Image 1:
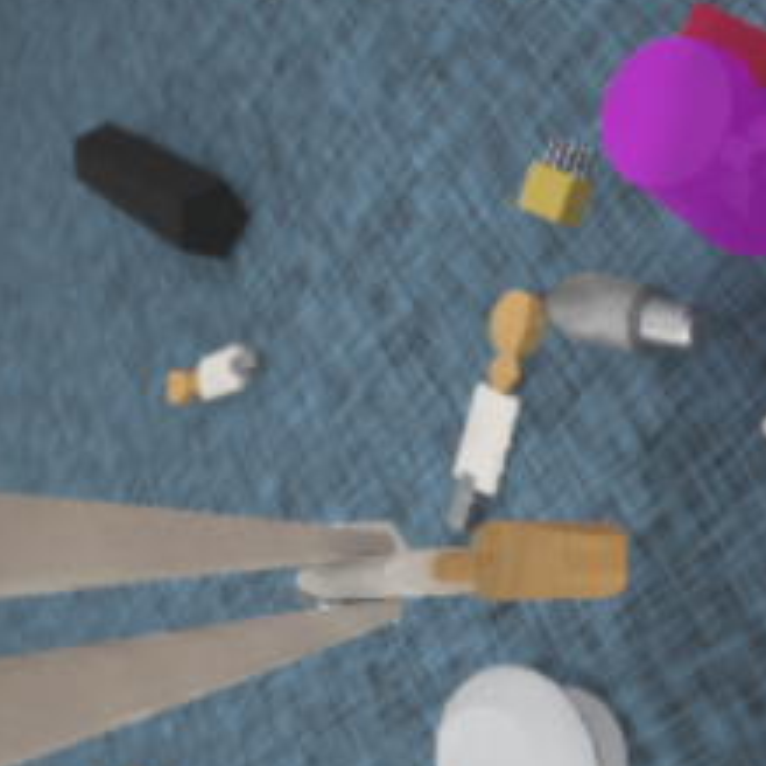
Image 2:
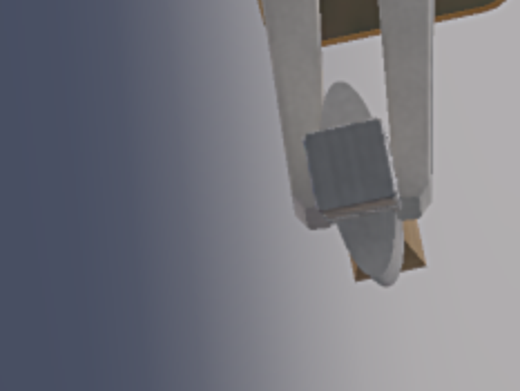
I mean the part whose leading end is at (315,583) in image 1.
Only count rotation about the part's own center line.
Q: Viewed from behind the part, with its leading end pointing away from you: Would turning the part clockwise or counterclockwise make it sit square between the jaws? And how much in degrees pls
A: 7° counterclockwise

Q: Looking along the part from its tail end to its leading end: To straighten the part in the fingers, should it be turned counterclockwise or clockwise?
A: counterclockwise

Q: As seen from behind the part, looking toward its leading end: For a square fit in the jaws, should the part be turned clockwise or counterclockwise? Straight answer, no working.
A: counterclockwise

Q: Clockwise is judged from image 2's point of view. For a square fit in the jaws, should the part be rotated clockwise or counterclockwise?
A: clockwise
